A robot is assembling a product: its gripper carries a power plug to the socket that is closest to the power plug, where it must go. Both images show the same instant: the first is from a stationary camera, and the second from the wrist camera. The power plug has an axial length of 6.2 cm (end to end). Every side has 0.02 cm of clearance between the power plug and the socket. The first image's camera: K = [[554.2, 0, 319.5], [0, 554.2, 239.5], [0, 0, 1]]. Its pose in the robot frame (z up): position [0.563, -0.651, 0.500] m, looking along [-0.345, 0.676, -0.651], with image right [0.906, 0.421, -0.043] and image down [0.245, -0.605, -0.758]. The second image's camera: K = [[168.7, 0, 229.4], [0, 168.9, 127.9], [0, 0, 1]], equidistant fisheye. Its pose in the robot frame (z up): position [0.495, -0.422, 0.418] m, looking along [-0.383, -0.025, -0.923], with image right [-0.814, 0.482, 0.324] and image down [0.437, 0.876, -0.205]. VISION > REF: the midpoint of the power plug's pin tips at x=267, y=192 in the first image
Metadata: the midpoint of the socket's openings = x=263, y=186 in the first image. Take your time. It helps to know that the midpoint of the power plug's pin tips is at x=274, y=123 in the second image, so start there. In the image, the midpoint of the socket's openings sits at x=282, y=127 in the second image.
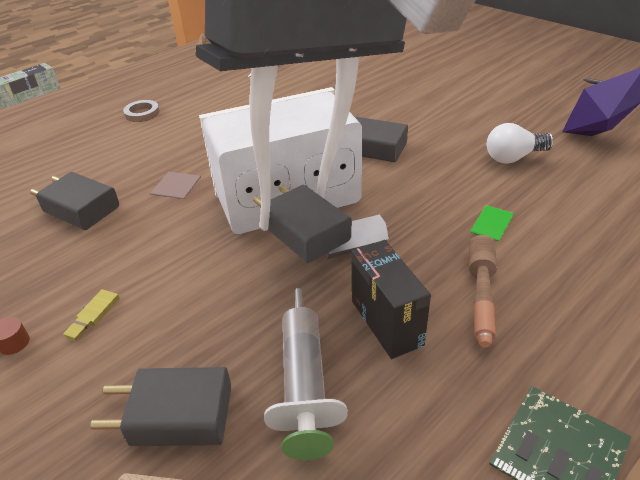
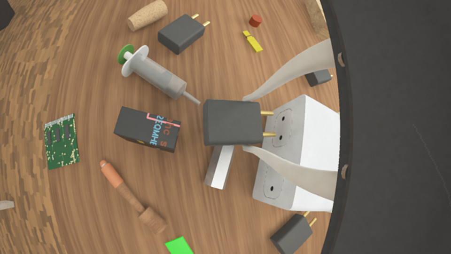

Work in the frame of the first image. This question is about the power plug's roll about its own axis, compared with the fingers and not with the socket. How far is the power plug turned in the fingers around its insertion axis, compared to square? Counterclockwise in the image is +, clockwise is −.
11°
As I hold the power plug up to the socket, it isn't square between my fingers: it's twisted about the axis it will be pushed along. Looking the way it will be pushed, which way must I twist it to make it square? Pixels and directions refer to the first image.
Clockwise
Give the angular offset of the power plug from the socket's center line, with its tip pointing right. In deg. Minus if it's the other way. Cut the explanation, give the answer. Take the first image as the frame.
-17
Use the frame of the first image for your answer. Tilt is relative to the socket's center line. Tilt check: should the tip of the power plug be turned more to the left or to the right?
right
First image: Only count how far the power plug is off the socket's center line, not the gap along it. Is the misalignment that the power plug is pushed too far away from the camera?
No
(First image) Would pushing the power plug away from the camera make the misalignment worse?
No
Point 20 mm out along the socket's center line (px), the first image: x=272, y=203
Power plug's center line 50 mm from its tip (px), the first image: x=316, y=230
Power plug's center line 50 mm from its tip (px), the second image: x=219, y=123
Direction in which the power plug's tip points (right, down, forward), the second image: [0.94, 0.00, 0.33]
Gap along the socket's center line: 11 mm
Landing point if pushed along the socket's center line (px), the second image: x=283, y=127
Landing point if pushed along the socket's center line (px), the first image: x=263, y=183
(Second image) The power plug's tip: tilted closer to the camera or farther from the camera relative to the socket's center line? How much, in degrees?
Farther, 7°
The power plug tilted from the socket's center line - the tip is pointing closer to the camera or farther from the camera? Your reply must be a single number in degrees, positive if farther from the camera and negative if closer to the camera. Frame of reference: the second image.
7
